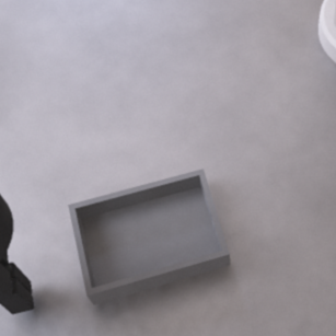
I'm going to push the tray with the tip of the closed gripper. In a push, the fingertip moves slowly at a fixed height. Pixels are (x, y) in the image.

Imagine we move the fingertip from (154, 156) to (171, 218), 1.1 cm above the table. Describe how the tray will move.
It slides, and turns clockwise by about 20° (seen from above).
